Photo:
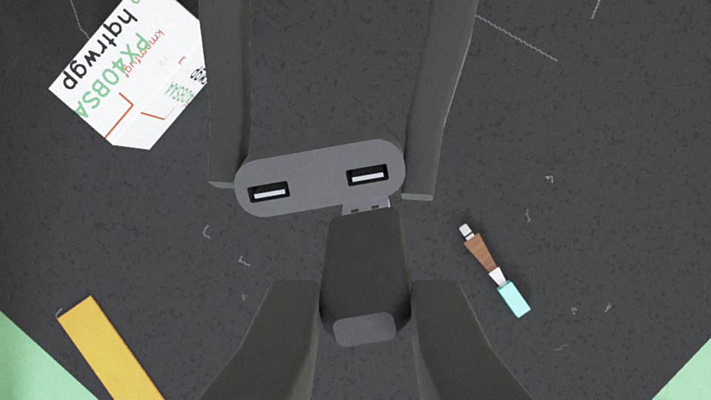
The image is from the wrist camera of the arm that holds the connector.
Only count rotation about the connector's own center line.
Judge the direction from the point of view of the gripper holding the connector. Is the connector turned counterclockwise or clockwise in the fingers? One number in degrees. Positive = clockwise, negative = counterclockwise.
-12
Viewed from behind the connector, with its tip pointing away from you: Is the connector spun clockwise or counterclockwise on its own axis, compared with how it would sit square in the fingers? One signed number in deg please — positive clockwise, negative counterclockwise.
-12
